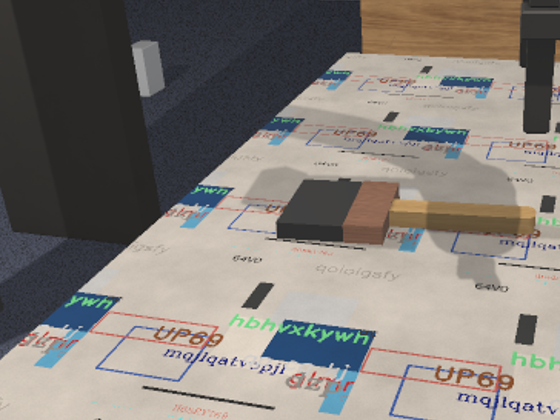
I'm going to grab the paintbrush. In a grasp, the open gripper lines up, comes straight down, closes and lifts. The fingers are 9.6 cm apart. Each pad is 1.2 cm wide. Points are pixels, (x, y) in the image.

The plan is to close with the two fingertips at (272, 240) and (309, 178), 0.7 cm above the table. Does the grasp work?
Yes
